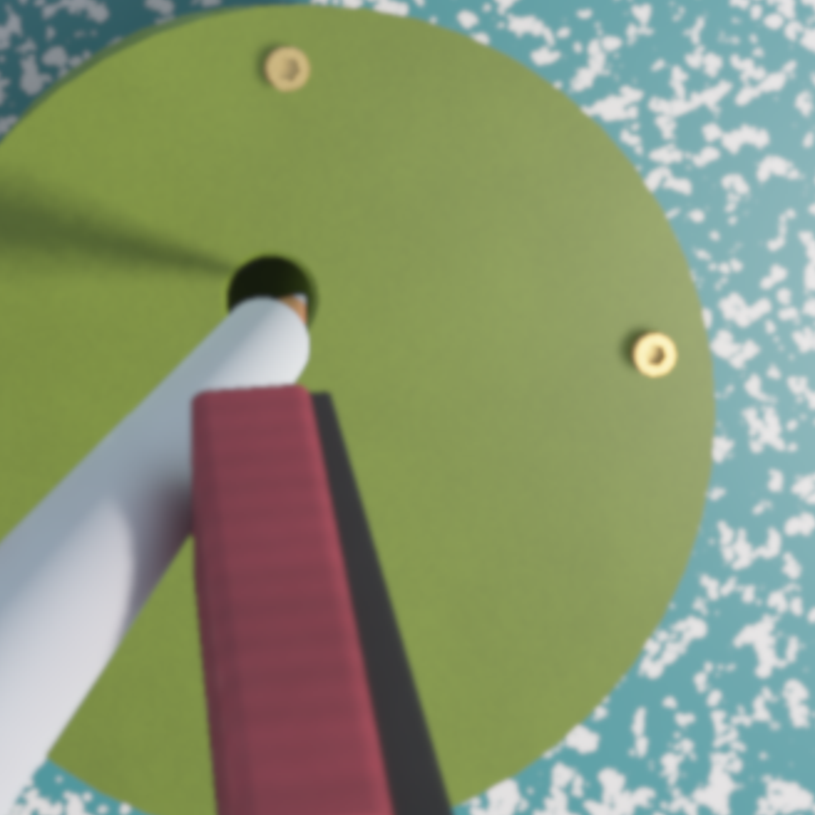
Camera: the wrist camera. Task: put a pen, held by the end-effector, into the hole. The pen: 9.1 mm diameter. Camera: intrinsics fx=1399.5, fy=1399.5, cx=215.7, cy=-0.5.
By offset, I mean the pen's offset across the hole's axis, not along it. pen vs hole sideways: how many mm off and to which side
2.9 mm, right
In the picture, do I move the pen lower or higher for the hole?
Move it lower in the picture.
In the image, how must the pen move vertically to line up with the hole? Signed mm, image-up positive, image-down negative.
-1.3 mm
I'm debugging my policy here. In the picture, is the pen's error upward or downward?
Upward
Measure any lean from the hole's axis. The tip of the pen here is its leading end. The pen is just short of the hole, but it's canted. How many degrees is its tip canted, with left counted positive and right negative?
-18°
